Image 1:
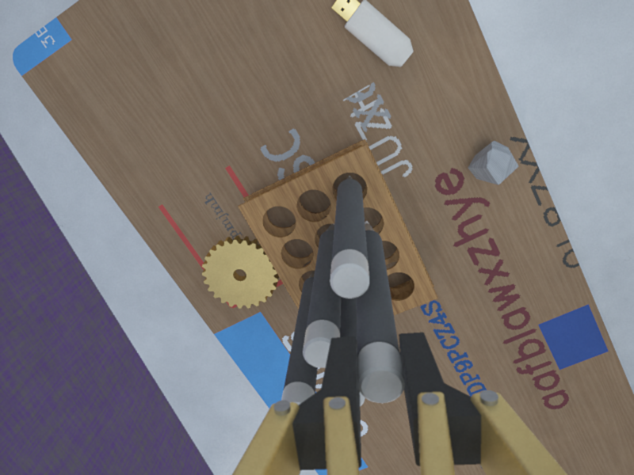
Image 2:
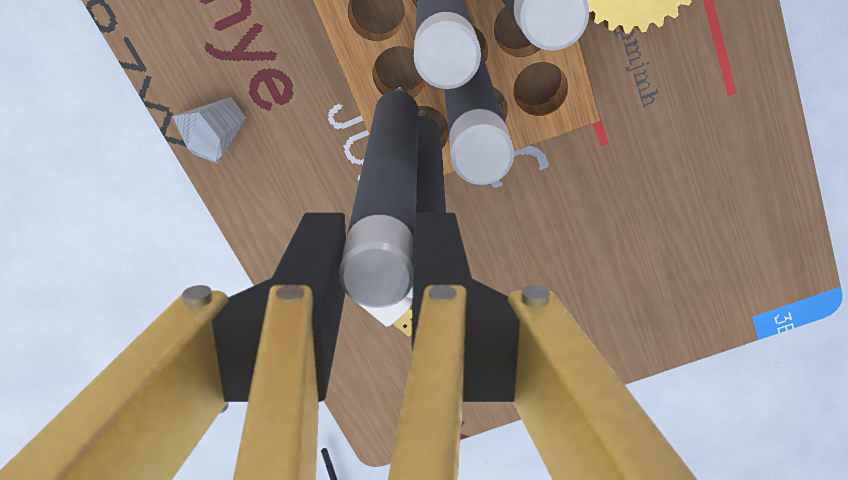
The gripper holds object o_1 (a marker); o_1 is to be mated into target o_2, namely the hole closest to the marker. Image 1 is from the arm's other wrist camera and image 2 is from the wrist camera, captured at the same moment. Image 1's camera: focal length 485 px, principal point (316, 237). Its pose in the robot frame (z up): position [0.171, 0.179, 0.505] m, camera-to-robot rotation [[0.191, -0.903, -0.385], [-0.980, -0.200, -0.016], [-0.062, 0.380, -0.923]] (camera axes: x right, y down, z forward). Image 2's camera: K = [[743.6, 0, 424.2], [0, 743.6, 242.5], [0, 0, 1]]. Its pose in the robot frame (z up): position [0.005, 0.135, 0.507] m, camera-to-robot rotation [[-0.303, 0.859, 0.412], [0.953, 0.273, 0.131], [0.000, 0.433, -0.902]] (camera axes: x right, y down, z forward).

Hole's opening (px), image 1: (366, 223)
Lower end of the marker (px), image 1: (366, 222)
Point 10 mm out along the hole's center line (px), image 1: (367, 229)
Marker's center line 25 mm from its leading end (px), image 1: (367, 237)
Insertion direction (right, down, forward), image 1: [0.06, -0.38, 0.92]
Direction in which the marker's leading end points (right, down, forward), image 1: [0.06, -0.38, 0.92]
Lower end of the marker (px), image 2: (399, 88)
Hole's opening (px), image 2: (400, 74)
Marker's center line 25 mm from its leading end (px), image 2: (397, 106)
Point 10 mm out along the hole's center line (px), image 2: (399, 80)
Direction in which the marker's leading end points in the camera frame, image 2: [0.00, -0.43, 0.90]
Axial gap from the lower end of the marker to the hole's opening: 8 mm
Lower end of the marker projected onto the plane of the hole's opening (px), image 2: (400, 84)
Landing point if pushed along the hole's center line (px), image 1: (366, 217)

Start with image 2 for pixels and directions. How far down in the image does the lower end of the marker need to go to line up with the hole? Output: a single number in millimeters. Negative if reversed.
-4

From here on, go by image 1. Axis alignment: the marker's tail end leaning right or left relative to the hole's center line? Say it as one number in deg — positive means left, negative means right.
0

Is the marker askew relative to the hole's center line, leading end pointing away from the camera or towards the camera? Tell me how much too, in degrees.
0 degrees
